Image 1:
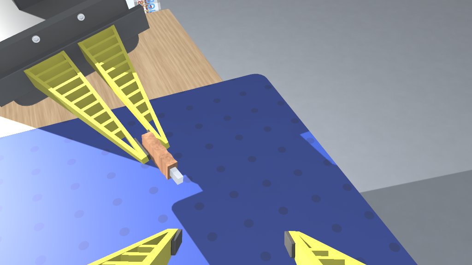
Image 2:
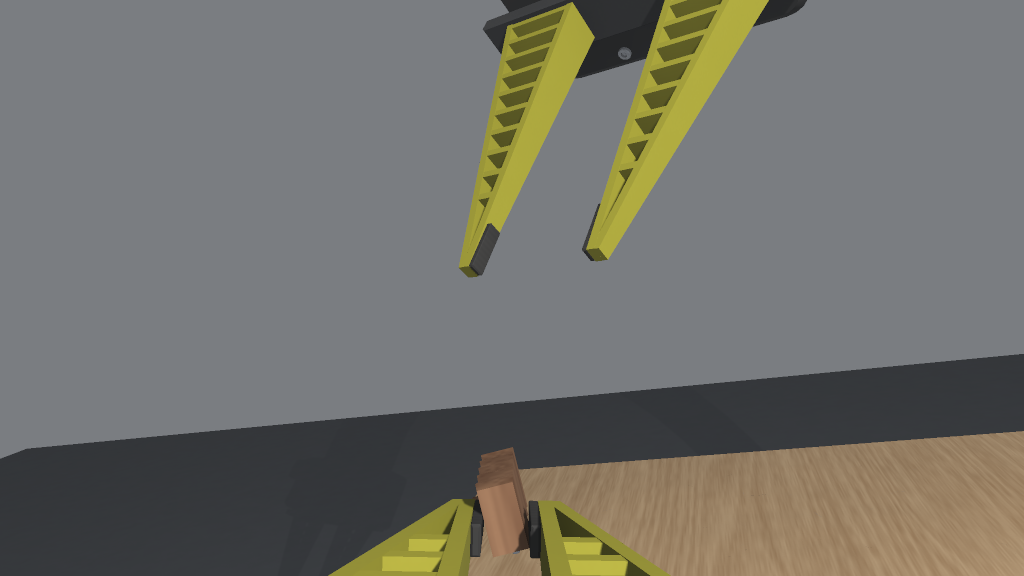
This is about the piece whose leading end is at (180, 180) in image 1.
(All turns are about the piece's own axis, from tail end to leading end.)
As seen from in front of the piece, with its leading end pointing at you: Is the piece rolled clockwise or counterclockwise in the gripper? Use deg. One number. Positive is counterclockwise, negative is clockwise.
-15
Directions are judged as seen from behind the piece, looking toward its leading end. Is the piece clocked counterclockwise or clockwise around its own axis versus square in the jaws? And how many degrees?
Counterclockwise, 15°
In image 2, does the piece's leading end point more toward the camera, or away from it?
Away
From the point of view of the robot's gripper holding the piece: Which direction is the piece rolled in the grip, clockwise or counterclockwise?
Counterclockwise
